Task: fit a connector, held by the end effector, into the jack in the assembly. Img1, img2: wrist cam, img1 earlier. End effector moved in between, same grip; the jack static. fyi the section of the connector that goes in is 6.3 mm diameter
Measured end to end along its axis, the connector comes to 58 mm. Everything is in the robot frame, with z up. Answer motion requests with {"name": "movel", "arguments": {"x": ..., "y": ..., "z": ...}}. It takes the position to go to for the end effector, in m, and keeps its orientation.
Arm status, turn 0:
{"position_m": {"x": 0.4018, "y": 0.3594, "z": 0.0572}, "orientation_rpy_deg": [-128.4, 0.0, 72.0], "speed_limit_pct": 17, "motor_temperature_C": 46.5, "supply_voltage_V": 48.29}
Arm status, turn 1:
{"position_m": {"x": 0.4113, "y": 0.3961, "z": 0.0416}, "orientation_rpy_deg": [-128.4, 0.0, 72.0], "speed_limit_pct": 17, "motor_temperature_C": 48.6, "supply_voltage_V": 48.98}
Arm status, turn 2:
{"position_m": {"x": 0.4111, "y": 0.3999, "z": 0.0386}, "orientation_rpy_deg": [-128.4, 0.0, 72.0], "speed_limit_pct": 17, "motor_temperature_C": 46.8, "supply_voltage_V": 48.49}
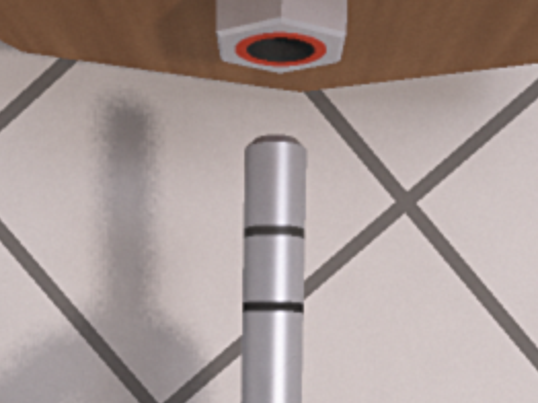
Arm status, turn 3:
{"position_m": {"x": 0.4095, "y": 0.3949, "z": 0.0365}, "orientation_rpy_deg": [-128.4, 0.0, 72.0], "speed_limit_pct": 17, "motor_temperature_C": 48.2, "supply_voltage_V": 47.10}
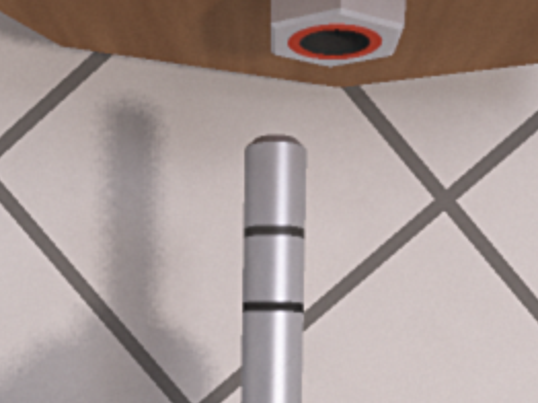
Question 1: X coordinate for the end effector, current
0.4095
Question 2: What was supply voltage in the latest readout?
47.10 V
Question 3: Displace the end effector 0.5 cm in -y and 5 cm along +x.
{"name": "movel", "arguments": {"x": 0.4595, "y": 0.3899, "z": 0.0365}}
